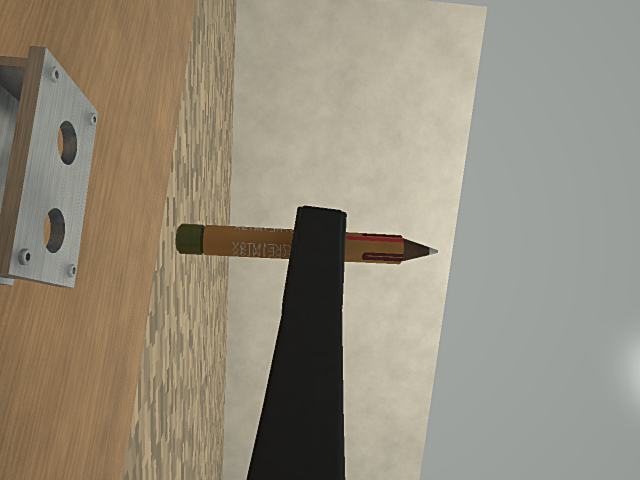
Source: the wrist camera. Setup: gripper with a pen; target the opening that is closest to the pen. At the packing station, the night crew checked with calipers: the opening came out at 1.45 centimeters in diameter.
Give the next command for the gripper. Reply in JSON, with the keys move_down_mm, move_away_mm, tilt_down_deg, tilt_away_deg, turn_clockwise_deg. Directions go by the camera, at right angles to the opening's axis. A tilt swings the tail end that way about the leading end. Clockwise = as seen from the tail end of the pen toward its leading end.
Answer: {"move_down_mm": -0.5, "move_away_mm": -0.6, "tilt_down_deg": 0, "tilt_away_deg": 0, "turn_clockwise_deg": 0}
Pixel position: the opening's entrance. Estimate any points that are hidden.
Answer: (54, 230)
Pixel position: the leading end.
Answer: (178, 238)
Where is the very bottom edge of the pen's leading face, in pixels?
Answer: (177, 250)
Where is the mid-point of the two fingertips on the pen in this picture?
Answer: (318, 236)
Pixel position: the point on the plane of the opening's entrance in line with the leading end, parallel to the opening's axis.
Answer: (55, 232)
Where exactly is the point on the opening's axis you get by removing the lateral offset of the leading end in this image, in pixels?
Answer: (178, 236)
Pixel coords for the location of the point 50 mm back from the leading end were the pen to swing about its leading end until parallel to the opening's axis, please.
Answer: (329, 246)
